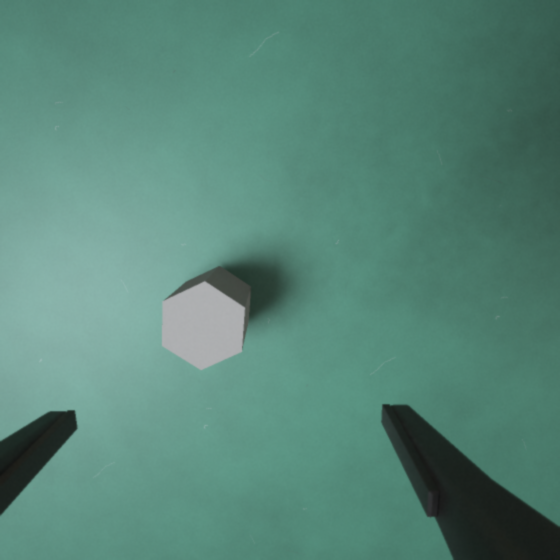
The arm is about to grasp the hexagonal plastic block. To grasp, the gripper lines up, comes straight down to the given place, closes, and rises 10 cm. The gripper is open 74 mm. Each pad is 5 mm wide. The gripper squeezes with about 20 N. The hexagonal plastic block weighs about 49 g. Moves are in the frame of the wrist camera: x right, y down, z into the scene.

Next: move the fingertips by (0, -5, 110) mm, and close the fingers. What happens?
A finger hits the hexagonal plastic block on the way in.

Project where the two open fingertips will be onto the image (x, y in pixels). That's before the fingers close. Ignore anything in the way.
(189, 332) and (324, 330)

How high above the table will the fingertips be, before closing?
17 mm

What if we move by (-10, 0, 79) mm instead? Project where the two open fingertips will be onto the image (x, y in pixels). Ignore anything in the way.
(150, 353) and (310, 350)
